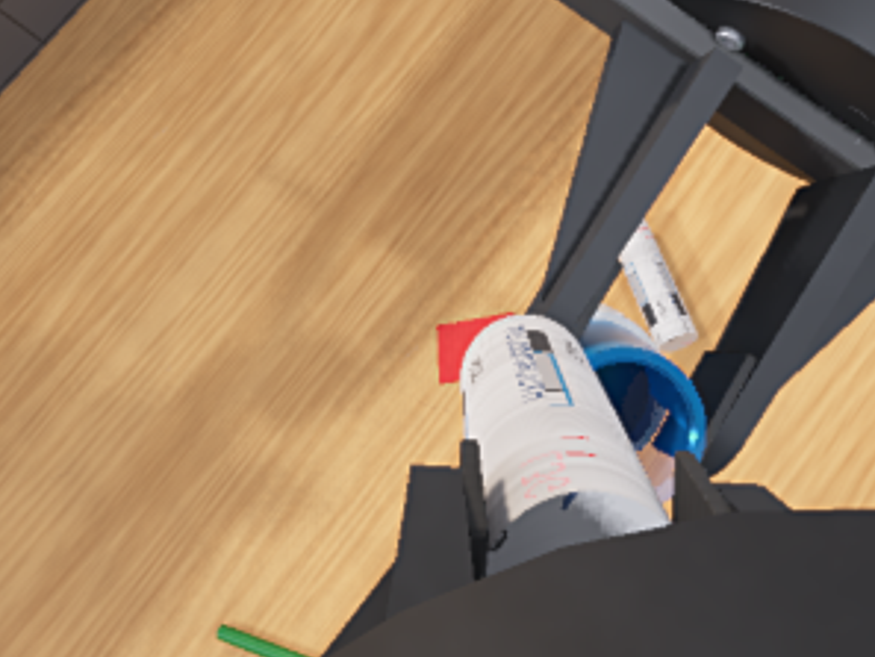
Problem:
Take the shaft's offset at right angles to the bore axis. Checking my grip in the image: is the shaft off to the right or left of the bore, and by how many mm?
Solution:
Left, 15.3 mm
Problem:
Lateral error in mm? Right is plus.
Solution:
-15.3 mm
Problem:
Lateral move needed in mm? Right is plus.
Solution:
15.3 mm
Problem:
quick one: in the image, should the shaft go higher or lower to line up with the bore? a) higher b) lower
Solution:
b
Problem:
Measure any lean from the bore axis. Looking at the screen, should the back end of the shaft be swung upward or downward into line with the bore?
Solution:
upward
